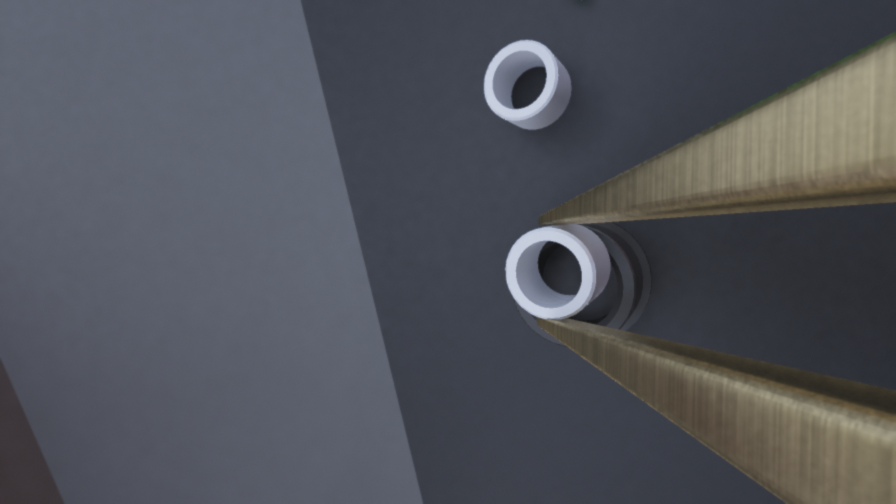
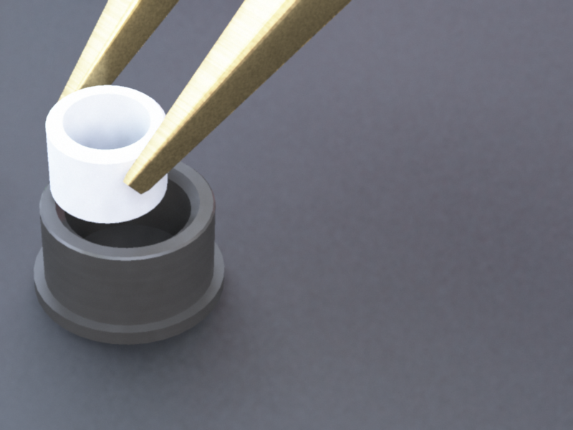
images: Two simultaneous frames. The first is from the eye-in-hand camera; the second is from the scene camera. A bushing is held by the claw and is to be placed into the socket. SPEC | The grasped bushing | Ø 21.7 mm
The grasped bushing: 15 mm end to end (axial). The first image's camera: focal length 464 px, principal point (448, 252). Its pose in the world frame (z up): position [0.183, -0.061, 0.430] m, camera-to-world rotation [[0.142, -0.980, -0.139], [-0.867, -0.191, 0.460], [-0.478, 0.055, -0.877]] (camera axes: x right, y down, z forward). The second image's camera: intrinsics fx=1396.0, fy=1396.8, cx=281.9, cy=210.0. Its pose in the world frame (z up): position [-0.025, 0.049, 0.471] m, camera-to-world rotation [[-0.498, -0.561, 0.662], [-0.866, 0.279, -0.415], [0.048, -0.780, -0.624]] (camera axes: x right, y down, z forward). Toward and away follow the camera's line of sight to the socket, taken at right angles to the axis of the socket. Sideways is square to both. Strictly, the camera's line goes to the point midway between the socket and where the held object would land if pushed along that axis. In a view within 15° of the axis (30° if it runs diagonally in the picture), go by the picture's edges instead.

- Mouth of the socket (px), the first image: (569, 286)
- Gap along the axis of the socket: 1.1 mm
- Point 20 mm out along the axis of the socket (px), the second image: (125, 112)
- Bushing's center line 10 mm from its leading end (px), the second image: (107, 142)
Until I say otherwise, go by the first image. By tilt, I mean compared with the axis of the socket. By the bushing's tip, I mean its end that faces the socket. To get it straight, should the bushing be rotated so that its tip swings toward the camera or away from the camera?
Away from the camera
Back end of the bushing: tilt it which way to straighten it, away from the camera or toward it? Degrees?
Toward the camera, 4°
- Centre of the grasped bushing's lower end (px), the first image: (567, 265)
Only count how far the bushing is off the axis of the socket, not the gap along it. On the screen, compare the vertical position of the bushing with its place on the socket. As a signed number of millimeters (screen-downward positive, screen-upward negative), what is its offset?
-5.3 mm
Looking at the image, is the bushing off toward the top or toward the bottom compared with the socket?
It's off toward the top of the image.
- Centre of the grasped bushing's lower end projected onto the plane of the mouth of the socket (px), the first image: (568, 264)
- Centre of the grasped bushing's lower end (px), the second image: (108, 182)
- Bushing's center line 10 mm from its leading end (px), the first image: (554, 271)
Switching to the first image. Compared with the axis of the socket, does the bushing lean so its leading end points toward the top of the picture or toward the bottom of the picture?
Up
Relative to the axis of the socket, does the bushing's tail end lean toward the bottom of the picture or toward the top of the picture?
Down
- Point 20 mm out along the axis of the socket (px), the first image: (547, 297)
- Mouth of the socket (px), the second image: (127, 201)
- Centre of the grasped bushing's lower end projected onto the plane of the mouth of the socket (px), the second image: (109, 187)
